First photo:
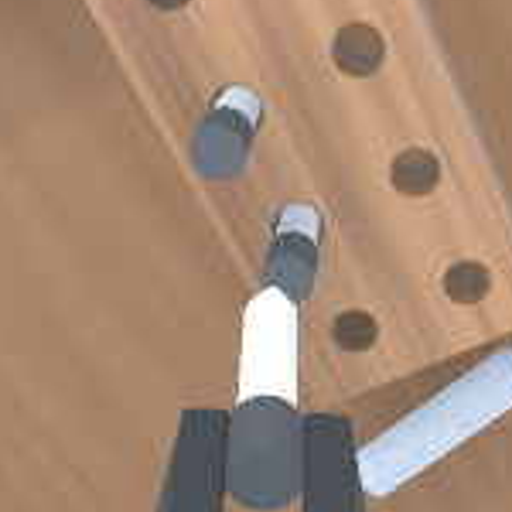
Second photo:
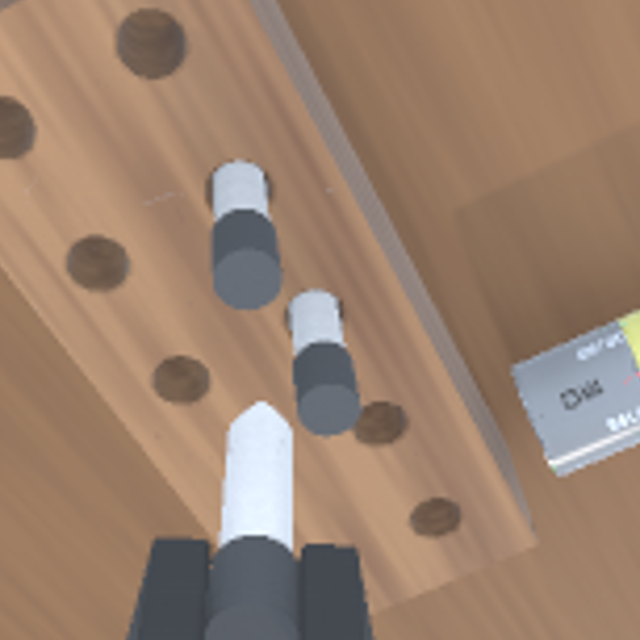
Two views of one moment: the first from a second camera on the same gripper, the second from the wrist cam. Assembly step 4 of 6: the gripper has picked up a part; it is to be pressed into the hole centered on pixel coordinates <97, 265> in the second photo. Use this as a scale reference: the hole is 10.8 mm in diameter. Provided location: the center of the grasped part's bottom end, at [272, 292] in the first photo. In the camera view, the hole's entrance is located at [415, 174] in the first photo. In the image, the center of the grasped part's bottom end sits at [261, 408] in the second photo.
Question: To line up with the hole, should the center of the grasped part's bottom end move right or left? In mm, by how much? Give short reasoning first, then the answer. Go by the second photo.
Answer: Tip at [261, 408], hole at [97, 265]
Gap along the axis ≈ 51.3 mm
Pushed straight in, it lands at [245, 233]
Its miss has a component of 147.9 px right
Scale that way ≈ 5.87 px/mm
Offset = 147.9 / 5.87 = 25.2 mm
Final answer: 25.2 mm left
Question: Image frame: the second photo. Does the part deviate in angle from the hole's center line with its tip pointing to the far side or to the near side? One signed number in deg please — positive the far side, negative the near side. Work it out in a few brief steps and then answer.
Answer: Tip at [261, 408]
30 mm back along its center line: [256, 530]
If it were straight, that would be at [274, 547]
The difference has a component of 16.7 px to the near side
At about 6.06 px/mm, that's 16.7 / 6.06 = 2.8 mm
Its back end leans asin(2.8 / 30) = 5° that way, so its tip points to the far side
Final answer: 5
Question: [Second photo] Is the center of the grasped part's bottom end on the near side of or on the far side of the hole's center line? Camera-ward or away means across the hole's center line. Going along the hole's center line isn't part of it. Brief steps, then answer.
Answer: The second photo: tip at [261, 408], hole at [97, 265]
The first photo: tip at [272, 292], hole at [415, 174]
Let g be the gap along the axis, d the offset away from the second photo's camera, and s the offset to the right in the second photo
s ≈ 25.2 mm
In the second photo it looks 17.2 mm out along the axis: 0.5 g + 0.86 d - 0.09 s = 17.2
In the first photo it looks 18.1 mm out along the axis: 0.31 g - 0.94 d - 0.16 s = 18.1
Solving: g = 50.7 mm, d = -6.8 mm
Final answer: Near side
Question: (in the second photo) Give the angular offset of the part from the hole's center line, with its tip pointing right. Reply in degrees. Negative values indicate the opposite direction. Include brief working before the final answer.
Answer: Tip at [261, 408]
30 mm back along its center line: [256, 530]
If it were straight, that would be at [274, 547]
The difference has a component of 19.2 px left
At about 8.03 px/mm, that's 19.2 / 8.03 = 2.4 mm
Its back end leans asin(2.4 / 30) = 5° that way, so its tip points right
Final answer: 5
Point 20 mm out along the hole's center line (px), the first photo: [417, 206]
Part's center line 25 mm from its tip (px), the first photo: [268, 372]
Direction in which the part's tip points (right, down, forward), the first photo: [-0.03, -0.59, 0.81]
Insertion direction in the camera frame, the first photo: [0.04, -0.50, 0.86]
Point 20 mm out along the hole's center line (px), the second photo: [92, 328]
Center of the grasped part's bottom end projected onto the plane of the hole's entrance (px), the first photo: [295, 194]
